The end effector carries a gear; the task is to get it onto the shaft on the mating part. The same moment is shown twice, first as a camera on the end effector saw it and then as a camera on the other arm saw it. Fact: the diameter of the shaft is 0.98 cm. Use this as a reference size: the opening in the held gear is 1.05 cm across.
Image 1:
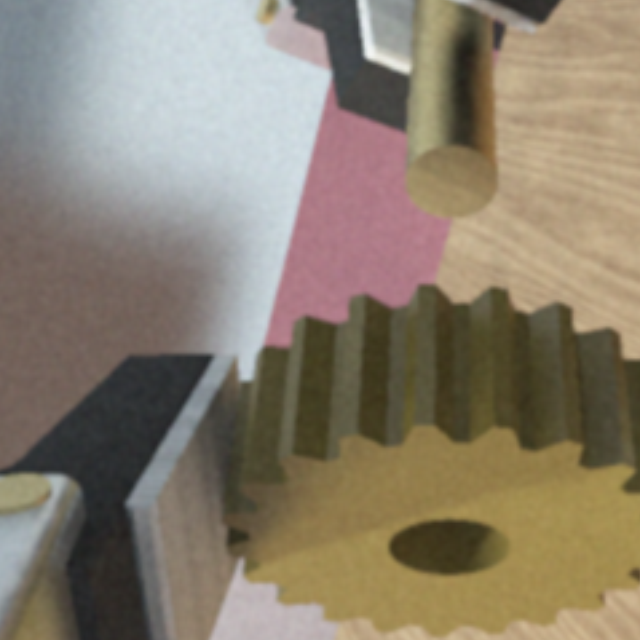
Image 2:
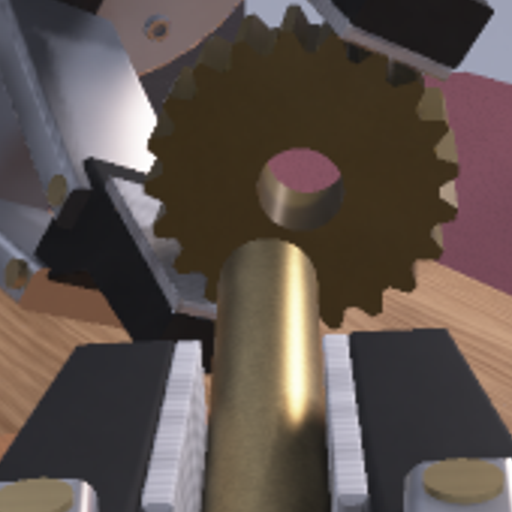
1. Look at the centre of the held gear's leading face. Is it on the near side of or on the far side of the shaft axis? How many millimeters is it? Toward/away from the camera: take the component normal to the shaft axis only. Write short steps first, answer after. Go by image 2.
Image 2: leading end at (300, 190), shaft at (268, 283)
Image 1: leading end at (450, 418), shaft at (451, 183)
Let g be the gap along the axis, d the offset away from image 2's camera, and s the offset to the right in image 2
s ≈ 3.8 mm
In image 2 it looks 11.2 mm out along the axis: 0.46 g - 0.89 d + 0.03 s = 11.2
In image 1 it looks 21.3 mm out along the axis: 0.64 g + 0.37 d + 0.67 s = 21.3
Solving: g = 28.1 mm, d = 2.1 mm
Final answer: Far side, 2.1 mm
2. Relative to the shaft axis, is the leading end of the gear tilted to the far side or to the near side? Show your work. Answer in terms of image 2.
Leading end at (300, 190)
10 mm back along its center line: (305, 162)
If it were straight, that would be at (299, 159)
The difference has a component of 3.1 px to the far side
At about 7.41 px/mm, that's 3.1 / 7.41 = 0.4 mm
Its back end leans asin(0.4 / 10) = 2° that way, so its leading end points to the near side
Final answer: Near side
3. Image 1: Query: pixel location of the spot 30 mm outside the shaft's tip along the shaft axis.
(450, 403)
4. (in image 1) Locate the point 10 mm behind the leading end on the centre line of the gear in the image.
(449, 514)
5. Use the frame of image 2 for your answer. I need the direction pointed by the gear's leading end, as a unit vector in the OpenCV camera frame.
[-0.04, 0.48, -0.88]
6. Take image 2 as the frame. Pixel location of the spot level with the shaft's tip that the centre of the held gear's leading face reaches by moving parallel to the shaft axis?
(306, 300)
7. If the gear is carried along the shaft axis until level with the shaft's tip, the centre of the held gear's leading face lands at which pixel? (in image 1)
(451, 214)
